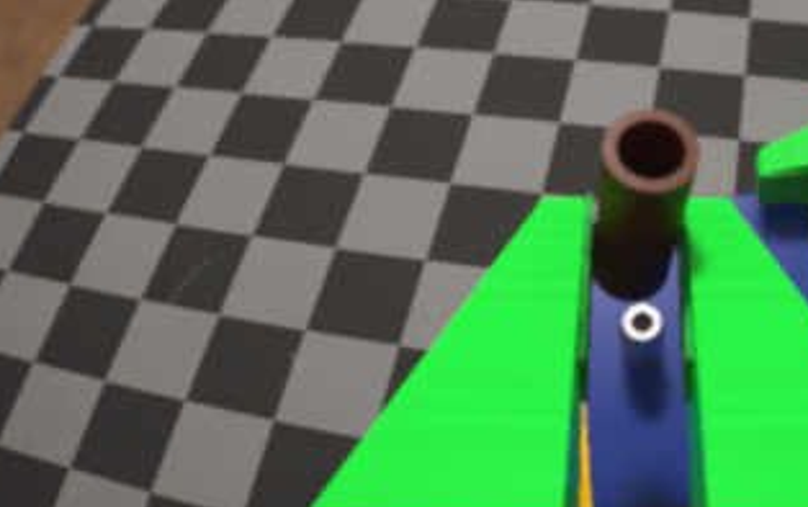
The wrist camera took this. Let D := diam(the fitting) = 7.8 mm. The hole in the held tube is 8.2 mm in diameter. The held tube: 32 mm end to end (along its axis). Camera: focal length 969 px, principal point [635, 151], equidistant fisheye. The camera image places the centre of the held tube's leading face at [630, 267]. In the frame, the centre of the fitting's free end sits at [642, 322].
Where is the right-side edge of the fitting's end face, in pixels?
[660, 322]

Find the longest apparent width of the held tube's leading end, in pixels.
78 px

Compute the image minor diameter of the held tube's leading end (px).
70 px

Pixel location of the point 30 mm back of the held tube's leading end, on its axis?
[649, 157]

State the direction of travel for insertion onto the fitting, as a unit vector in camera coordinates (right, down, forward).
[0.00, 0.50, 0.86]

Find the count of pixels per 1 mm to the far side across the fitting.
5.6

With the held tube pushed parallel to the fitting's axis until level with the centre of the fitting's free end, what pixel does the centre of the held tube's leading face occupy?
[630, 324]

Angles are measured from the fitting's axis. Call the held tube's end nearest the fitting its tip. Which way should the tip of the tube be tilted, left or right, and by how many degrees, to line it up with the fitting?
Right, 5 degrees

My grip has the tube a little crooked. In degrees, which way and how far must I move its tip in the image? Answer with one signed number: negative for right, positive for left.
-5°

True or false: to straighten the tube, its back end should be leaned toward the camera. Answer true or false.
true

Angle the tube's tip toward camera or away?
away
